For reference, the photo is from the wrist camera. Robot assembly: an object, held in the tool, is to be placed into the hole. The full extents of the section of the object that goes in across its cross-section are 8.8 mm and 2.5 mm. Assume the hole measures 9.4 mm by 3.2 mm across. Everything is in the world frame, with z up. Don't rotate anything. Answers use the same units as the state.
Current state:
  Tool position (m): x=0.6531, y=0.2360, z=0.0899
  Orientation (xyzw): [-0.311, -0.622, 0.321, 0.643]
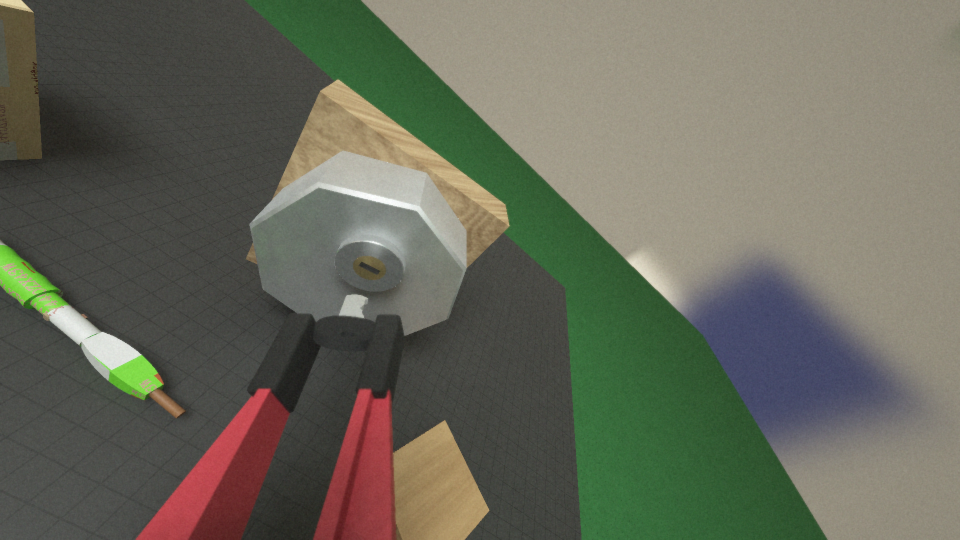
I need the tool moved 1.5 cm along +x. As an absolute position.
x=0.6681, y=0.2360, z=0.0899
